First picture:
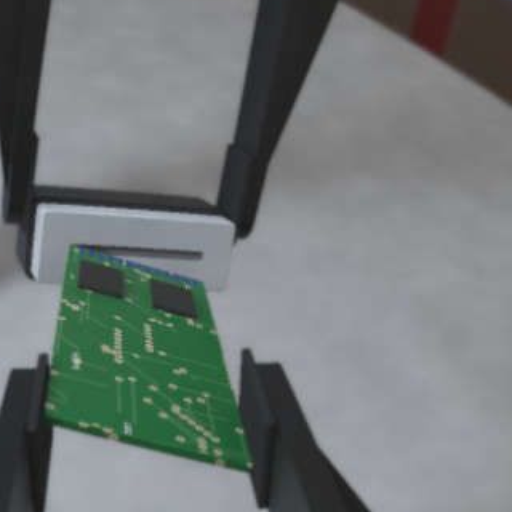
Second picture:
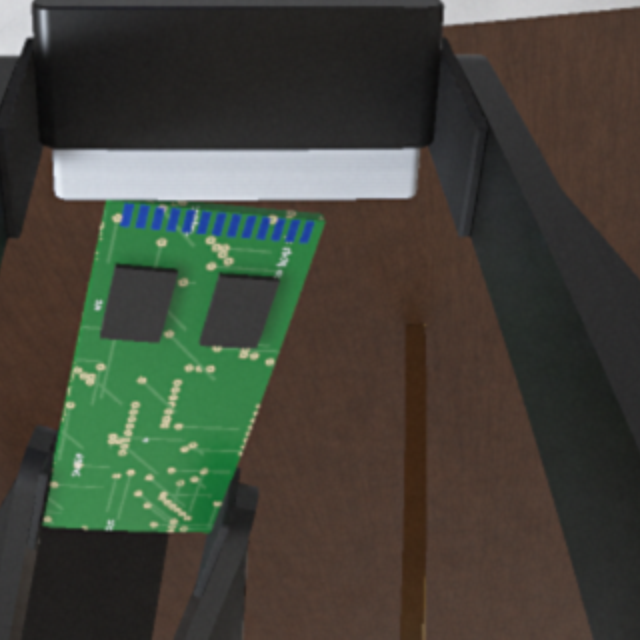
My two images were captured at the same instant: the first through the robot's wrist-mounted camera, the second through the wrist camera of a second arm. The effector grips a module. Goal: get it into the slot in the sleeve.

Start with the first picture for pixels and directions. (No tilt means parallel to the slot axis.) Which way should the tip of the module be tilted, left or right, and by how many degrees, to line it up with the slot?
Left, 13 degrees

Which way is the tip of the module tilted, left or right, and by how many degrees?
Right, 13 degrees

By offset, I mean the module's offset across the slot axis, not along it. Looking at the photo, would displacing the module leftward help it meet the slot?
No

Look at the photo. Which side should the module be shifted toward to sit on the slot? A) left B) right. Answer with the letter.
B

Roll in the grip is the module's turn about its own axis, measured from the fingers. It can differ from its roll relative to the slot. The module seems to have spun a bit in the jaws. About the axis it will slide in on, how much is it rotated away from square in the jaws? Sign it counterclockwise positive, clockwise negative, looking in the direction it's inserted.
-18°

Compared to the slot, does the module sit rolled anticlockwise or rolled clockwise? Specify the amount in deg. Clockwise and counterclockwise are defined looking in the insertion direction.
9° clockwise

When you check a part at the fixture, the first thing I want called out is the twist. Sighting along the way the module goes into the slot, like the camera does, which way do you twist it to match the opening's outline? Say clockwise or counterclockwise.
counterclockwise

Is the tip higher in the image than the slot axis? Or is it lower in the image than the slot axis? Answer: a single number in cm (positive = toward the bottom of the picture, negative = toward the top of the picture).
0.14

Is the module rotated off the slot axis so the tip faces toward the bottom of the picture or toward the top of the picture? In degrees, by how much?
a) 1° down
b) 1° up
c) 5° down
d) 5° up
d

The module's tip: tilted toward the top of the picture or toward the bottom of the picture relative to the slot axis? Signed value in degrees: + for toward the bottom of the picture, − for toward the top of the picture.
-5

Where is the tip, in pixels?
(136, 266)

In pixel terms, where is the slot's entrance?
(138, 252)

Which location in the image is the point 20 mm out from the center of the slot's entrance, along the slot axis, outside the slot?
(166, 277)

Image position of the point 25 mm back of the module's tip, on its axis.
(139, 314)

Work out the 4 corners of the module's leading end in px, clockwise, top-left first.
(69, 243), (202, 281), (200, 288), (67, 250)

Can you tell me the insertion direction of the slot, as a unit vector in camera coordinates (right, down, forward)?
[-0.25, -0.35, 0.90]

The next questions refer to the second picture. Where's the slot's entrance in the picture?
(235, 171)

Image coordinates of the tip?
(219, 206)

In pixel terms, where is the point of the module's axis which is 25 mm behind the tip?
(179, 348)

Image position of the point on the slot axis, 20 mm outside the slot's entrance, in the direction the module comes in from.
(233, 306)

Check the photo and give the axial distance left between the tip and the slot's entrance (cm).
0.57

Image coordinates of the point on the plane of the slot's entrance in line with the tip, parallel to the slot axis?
(219, 166)

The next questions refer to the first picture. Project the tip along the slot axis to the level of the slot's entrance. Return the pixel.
(129, 259)

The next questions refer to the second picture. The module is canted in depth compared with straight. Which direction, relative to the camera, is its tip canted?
Toward the camera

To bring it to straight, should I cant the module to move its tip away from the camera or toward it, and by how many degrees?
Tip away from the camera, 6°
